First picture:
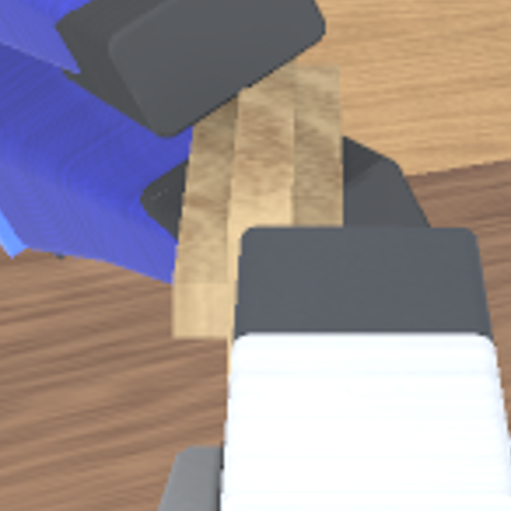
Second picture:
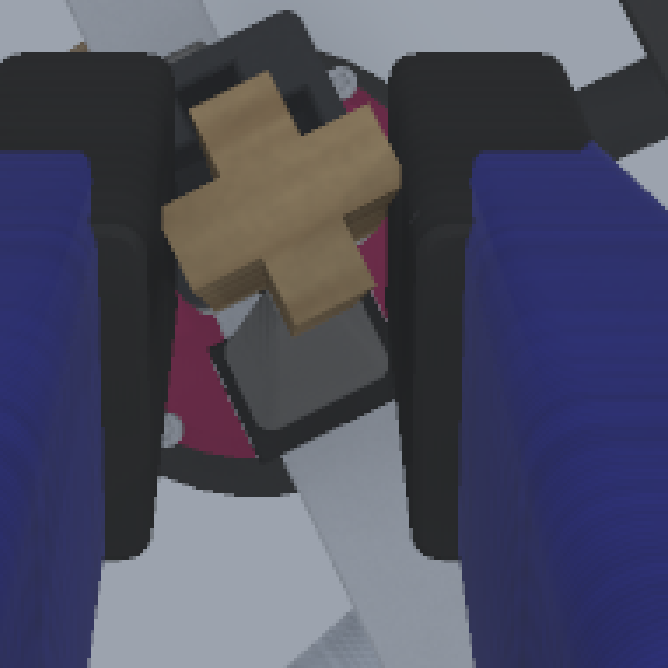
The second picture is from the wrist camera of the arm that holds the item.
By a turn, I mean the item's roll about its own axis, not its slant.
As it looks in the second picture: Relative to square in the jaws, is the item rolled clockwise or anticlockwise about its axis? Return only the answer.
Anticlockwise

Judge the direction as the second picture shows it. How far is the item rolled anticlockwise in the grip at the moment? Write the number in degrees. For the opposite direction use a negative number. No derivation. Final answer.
+27

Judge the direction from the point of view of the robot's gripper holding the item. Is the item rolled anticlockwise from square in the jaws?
Yes
